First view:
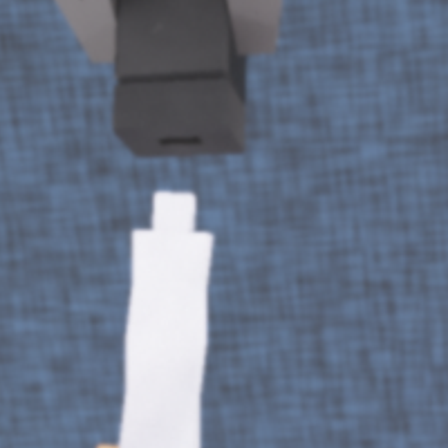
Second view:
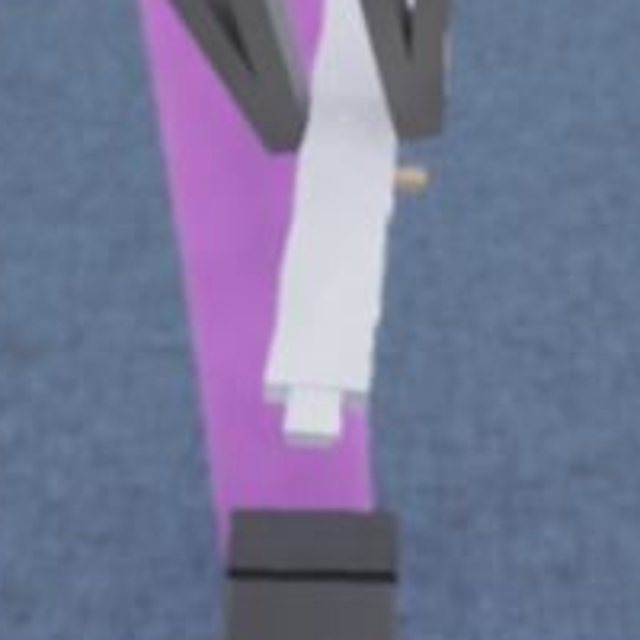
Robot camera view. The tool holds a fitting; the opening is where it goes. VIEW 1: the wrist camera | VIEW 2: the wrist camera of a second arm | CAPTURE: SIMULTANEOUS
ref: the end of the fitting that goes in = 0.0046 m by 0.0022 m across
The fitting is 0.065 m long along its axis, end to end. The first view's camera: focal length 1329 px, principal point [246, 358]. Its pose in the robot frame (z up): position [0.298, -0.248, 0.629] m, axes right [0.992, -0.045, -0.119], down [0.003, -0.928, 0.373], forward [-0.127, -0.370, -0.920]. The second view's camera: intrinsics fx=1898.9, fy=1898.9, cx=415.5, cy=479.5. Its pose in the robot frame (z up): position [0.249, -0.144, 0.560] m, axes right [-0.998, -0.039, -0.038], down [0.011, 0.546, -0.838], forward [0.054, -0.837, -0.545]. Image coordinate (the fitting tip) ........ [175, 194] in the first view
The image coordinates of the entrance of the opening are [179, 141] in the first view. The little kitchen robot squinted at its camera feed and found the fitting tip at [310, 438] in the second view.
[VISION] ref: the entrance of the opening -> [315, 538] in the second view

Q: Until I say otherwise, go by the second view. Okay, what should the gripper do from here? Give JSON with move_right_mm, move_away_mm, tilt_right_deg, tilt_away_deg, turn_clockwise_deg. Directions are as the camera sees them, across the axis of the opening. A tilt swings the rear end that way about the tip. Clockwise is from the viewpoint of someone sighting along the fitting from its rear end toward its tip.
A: {"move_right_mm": 0.9, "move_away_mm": 4.0, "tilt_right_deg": -4, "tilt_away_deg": -8, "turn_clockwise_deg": 1}
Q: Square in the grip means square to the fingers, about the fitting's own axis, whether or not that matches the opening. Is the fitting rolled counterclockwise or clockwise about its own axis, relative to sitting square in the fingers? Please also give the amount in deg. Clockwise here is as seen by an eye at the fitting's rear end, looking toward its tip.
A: Hard to tell from this view: probably between 11 deg clockwise and 19 deg counterclockwise. A closer look or another angle would help.
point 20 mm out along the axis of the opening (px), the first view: [175, 294]
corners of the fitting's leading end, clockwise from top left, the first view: [155, 192], [190, 193], [195, 196], [160, 194]
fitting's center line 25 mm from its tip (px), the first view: [163, 394]
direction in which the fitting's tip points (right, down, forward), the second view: [-0.08, 0.82, -0.56]
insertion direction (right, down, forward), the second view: [-0.01, 0.90, -0.44]
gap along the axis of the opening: 8.1 mm
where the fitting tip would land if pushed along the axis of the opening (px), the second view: [307, 519]
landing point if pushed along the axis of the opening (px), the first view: [177, 131]
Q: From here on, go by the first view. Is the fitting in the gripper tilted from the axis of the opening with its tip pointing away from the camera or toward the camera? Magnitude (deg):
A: toward, 9 deg
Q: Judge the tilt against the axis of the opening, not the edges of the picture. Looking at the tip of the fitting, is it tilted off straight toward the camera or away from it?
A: Toward
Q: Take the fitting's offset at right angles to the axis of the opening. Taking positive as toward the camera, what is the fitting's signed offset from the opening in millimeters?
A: +4.1 mm
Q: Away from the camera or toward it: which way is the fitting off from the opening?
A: toward
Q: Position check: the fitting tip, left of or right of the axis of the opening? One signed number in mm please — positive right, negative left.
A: -0.4
